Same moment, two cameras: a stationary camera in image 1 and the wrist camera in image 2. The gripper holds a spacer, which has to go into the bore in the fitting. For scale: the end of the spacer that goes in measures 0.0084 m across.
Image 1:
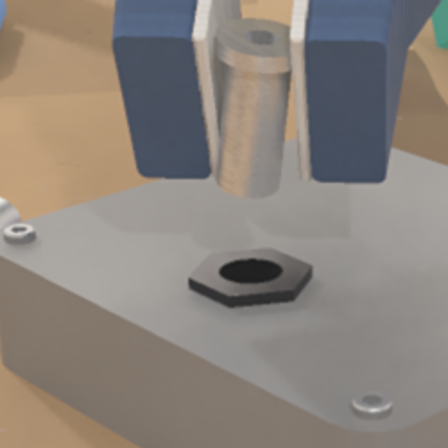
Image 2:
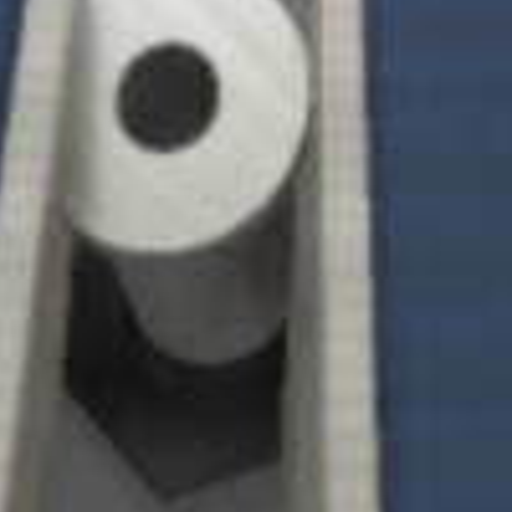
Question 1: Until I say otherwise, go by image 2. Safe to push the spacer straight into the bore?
Not yet. Swing the spacer's back end 7 deg right and 8 deg down in the image, pivoting on its leading end. Then guide it straight in.
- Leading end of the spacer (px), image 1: (248, 182)
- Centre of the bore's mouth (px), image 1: (250, 271)
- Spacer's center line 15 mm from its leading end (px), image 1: (257, 73)
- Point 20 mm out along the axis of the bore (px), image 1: (246, 124)
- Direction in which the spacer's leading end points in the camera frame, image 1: [-0.11, 0.74, 0.66]
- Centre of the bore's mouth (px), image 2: (208, 301)
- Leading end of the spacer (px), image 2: (214, 261)
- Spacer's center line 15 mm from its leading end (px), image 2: (180, 139)
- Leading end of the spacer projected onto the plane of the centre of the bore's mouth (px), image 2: (208, 305)
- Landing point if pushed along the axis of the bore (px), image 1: (250, 270)
